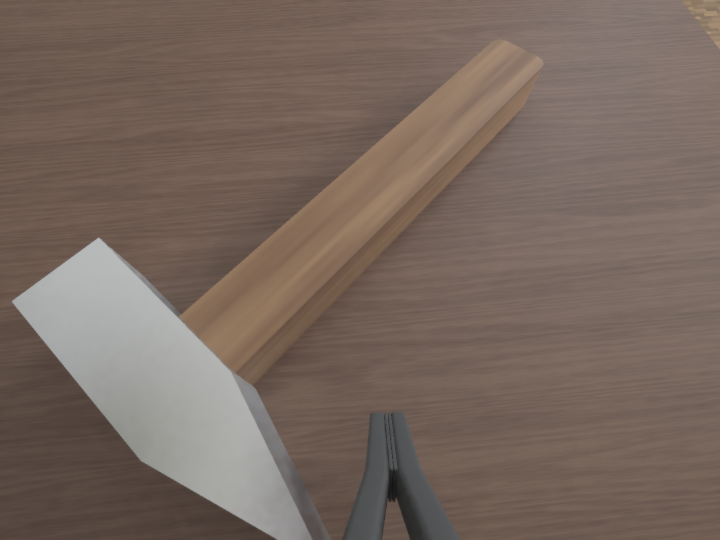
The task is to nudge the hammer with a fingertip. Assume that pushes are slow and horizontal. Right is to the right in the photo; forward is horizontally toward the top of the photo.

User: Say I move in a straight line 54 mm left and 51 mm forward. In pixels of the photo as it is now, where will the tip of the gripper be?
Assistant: (237, 279)

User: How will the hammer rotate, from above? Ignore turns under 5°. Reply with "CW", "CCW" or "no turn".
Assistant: CCW

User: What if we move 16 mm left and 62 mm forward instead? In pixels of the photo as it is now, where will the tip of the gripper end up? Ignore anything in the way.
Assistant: (340, 252)

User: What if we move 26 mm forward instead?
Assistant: (384, 347)
